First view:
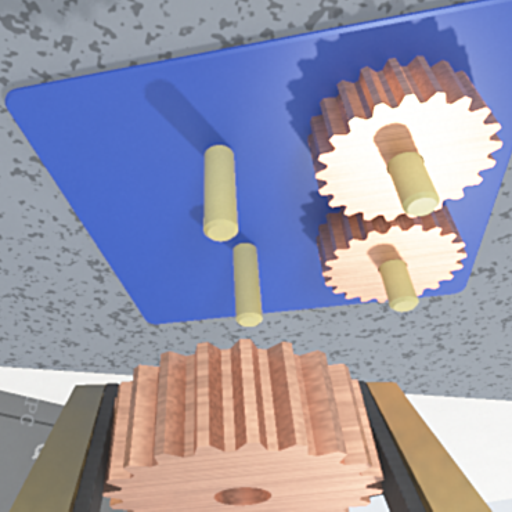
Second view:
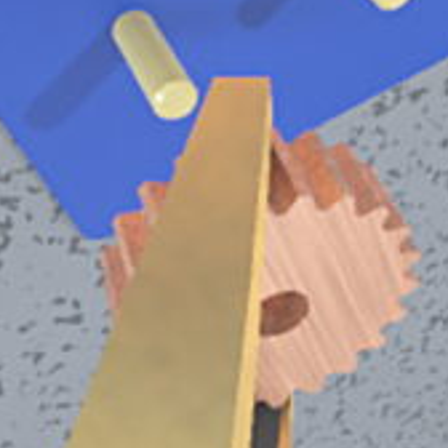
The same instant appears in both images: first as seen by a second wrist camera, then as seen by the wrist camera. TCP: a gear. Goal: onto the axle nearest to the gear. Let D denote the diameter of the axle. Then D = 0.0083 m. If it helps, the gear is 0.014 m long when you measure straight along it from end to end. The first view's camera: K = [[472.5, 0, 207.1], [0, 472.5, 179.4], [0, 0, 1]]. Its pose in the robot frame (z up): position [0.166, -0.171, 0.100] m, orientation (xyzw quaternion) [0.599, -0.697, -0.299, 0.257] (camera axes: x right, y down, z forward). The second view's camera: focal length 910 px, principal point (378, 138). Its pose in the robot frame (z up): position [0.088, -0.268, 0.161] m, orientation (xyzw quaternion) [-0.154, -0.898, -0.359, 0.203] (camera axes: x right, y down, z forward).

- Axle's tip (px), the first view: (220, 233)
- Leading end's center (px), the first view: (237, 403)
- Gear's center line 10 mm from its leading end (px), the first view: (240, 465)
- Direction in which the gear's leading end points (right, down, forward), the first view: [-0.01, -0.65, 0.76]
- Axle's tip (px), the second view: (177, 103)
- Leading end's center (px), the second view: (249, 243)
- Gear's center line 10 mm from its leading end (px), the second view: (269, 291)
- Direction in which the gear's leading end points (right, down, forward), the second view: [-0.39, -0.60, 0.70]
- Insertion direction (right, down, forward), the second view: [-0.48, -0.58, 0.66]
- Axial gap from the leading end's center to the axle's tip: 39.8 mm
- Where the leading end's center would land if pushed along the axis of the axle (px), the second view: (164, 97)
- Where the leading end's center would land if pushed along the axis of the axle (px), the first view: (229, 227)
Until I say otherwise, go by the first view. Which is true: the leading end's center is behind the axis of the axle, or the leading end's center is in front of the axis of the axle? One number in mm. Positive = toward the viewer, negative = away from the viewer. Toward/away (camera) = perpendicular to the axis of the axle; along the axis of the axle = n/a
2.0
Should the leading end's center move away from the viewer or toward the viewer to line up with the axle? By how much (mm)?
Away, 2.0 mm
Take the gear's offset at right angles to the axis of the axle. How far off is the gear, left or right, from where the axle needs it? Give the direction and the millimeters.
2.2 mm right
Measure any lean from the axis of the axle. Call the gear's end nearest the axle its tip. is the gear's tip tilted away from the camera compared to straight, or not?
yes
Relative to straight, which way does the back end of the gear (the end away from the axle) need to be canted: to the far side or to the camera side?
Far side
